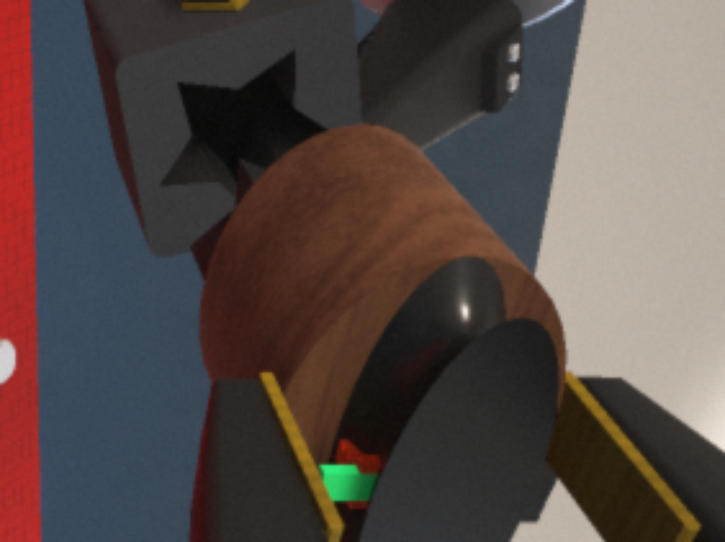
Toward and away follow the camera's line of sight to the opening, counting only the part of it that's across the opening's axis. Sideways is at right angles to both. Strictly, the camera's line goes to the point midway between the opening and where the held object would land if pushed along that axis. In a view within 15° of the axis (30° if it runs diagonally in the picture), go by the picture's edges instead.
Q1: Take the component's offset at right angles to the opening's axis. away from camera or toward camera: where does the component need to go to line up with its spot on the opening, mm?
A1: toward camera, 6 mm

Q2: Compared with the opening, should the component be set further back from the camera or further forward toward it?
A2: Further forward

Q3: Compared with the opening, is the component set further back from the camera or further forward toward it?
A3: Further back

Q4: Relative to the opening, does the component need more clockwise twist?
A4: No.

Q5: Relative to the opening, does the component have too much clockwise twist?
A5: Yes.

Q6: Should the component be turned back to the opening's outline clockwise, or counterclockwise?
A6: counterclockwise
